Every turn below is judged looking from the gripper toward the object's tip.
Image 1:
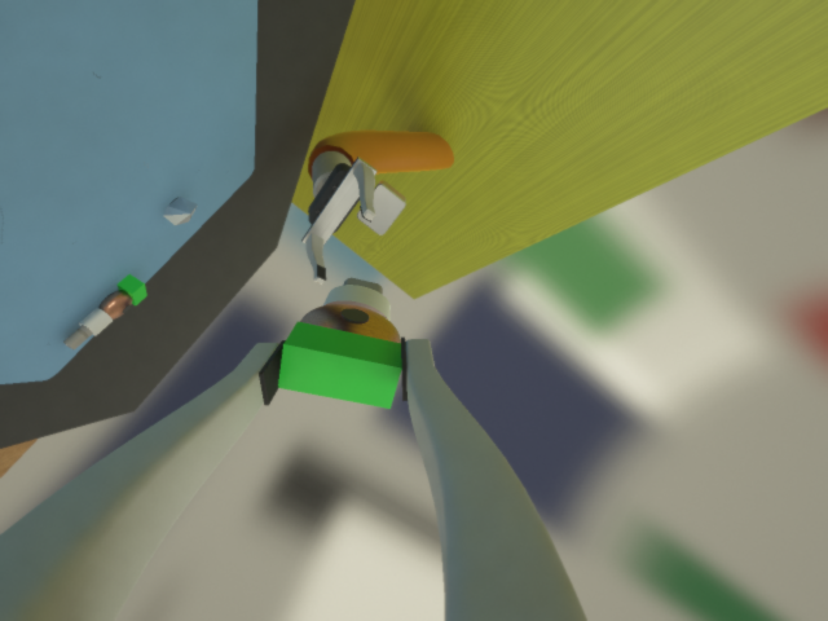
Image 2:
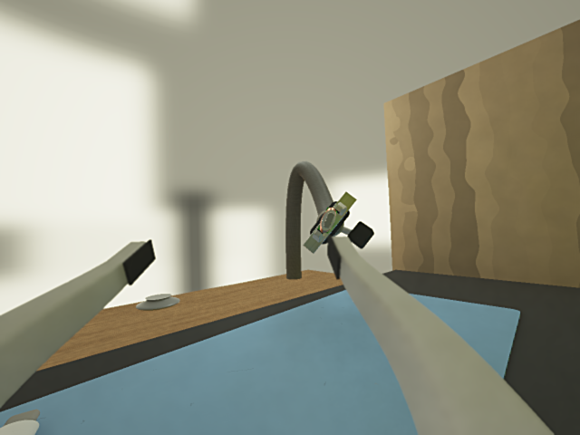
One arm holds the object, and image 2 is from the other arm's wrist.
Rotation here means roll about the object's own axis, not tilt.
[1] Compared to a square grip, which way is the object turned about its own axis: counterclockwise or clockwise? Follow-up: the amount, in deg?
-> clockwise, 15.0 deg
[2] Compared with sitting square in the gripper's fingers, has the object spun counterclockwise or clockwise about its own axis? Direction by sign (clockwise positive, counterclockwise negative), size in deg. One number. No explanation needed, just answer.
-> 15.0
